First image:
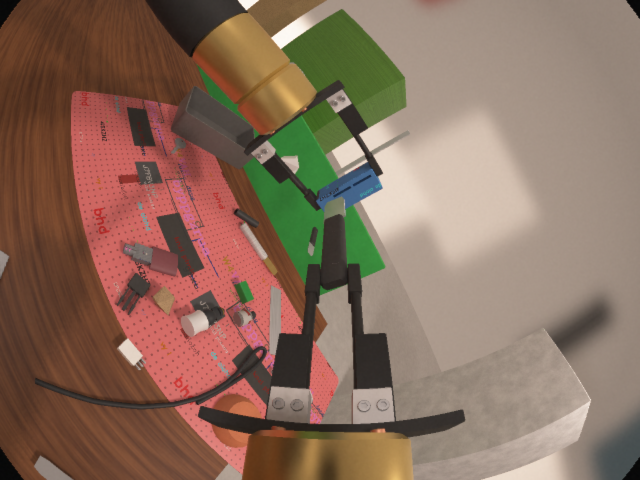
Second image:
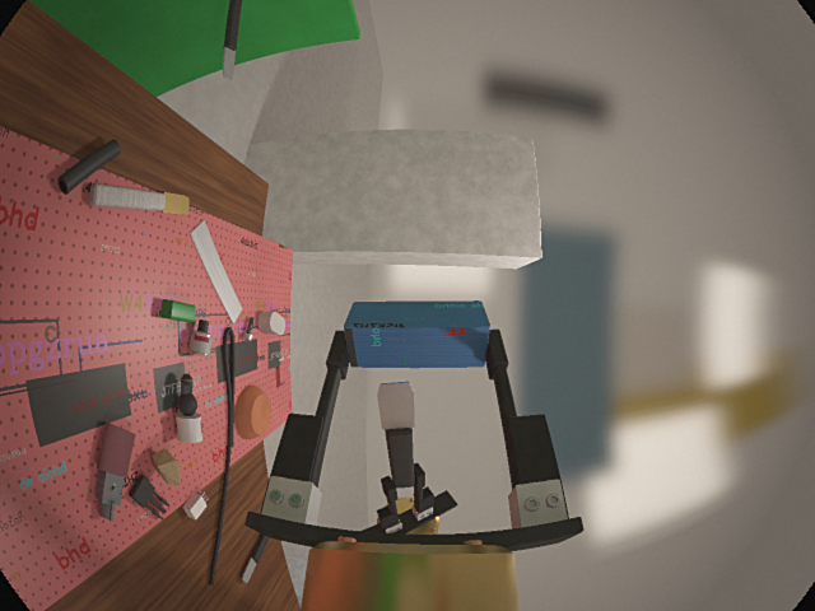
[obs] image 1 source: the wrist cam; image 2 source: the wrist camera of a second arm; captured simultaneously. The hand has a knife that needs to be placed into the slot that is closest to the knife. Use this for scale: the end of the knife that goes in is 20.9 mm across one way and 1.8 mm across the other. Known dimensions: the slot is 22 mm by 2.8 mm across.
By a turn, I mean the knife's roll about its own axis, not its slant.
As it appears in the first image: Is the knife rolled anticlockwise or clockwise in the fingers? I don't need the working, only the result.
anticlockwise
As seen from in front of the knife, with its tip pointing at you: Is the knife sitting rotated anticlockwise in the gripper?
no
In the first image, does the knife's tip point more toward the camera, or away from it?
away
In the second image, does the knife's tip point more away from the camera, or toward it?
toward
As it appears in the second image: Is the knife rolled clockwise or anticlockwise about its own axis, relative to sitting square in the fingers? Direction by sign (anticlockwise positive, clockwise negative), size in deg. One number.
-23
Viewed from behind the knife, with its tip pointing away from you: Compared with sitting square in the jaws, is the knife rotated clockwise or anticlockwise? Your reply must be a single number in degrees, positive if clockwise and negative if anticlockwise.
-23
